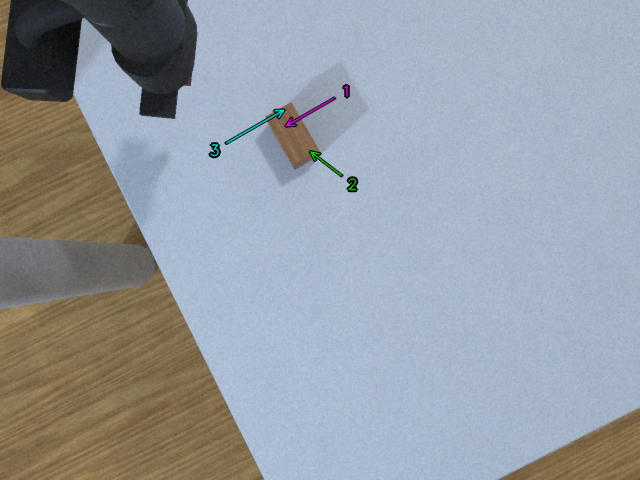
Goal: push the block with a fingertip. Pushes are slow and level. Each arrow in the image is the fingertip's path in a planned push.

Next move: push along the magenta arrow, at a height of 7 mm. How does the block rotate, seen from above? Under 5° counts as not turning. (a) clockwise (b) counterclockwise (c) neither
b
